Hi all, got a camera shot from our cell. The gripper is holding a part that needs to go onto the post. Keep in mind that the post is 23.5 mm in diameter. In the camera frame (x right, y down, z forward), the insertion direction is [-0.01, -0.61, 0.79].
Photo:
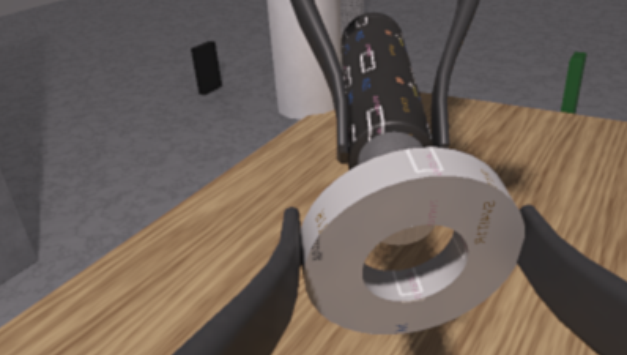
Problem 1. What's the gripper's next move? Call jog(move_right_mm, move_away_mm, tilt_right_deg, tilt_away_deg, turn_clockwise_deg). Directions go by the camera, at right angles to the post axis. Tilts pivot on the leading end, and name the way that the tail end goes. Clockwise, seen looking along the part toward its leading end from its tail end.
jog(0.0, 18.8, -8, -6, 0)
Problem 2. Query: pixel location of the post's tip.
(400, 215)
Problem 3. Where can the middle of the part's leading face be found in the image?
(404, 235)
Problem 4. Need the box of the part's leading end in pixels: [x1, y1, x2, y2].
[298, 146, 507, 304]
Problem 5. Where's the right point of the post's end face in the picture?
(439, 209)
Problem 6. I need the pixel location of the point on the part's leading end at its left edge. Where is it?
(301, 262)
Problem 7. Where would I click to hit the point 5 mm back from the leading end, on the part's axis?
(409, 249)
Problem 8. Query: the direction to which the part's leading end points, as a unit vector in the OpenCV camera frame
[-0.17, -0.67, 0.73]
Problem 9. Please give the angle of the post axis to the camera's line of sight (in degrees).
38.1°
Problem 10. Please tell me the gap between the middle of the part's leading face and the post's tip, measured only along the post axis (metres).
0.0317 m
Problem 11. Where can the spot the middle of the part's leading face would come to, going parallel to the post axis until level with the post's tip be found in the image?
(392, 163)
